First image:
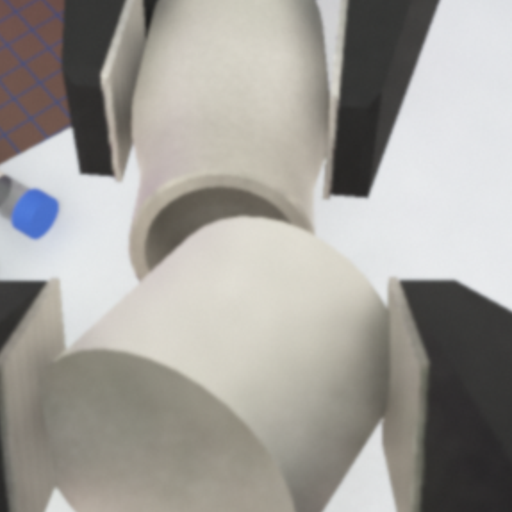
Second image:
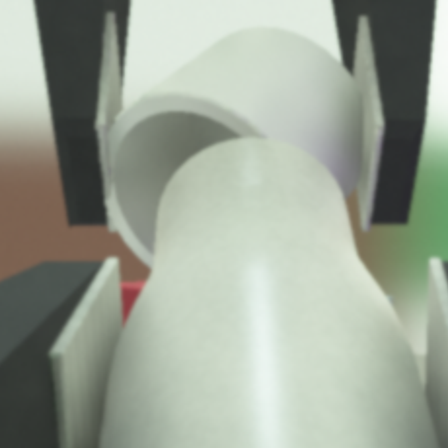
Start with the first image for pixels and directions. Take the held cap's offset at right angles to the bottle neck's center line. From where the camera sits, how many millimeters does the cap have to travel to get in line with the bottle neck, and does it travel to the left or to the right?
6.2 mm, to the left
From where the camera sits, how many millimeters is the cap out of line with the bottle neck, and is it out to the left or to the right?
6.2 mm, to the right
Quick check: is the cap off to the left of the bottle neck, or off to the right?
It's off to the right.
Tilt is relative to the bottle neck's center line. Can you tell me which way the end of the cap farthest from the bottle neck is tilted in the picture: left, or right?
Left
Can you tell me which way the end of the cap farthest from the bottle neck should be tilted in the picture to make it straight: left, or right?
Right
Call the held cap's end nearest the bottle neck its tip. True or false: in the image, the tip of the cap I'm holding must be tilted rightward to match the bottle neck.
False
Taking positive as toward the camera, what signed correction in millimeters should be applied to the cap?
+2.3 mm
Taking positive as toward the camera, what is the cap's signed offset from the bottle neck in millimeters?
-2.3 mm
